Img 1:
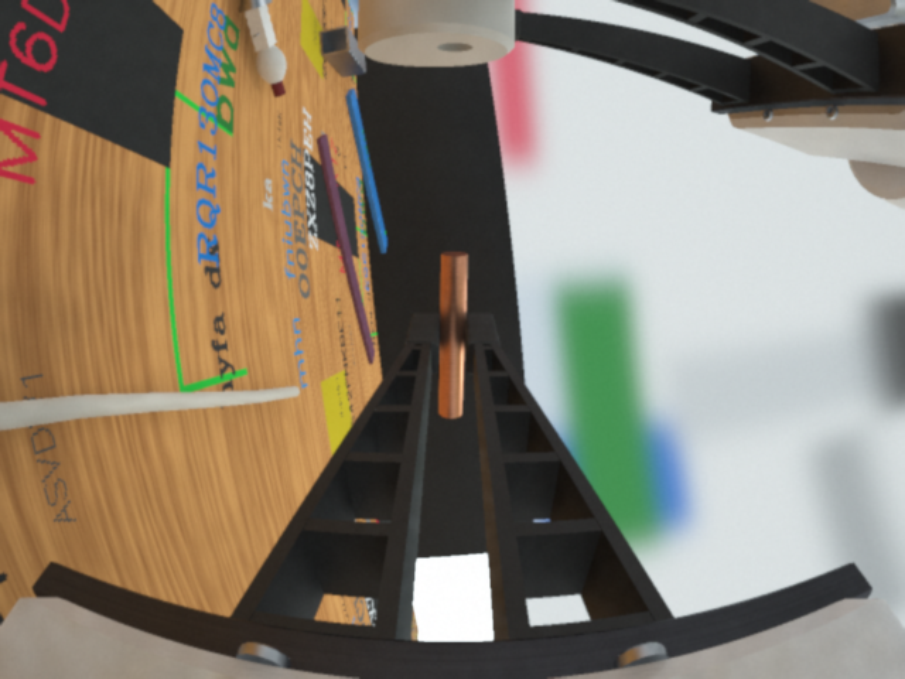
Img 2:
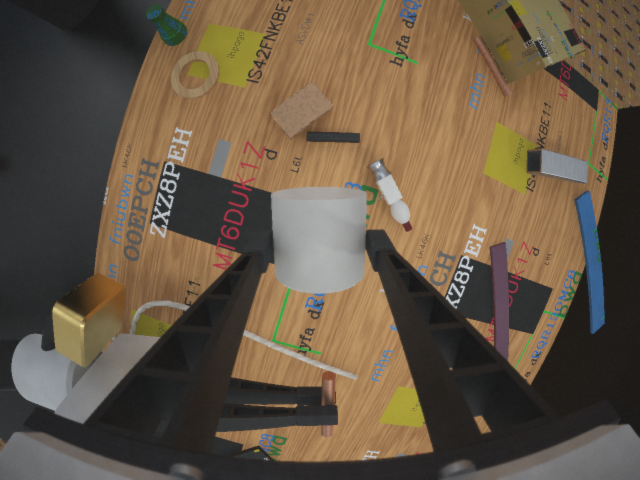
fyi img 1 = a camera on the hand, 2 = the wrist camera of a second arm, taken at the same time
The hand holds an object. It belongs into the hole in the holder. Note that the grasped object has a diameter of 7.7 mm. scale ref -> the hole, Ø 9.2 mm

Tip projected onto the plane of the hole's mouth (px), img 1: (454, 55)
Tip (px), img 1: (454, 253)
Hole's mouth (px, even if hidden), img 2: (309, 280)
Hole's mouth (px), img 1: (454, 47)

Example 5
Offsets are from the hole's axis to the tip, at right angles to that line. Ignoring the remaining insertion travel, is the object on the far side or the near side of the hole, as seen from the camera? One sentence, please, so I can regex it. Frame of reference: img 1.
It is on the far side.

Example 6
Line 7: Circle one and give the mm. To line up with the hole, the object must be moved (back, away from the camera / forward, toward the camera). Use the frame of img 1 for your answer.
Forward, toward the camera, 9.0 mm

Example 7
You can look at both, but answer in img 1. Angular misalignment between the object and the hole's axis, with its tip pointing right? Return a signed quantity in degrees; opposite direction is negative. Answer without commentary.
1
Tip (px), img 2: (328, 375)
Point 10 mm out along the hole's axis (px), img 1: (454, 83)
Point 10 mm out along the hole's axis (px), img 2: (310, 299)
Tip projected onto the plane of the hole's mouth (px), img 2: (329, 279)

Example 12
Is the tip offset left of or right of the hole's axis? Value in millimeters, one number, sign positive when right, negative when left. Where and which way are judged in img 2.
9.0

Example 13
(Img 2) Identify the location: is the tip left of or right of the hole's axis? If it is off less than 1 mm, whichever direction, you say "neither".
Right
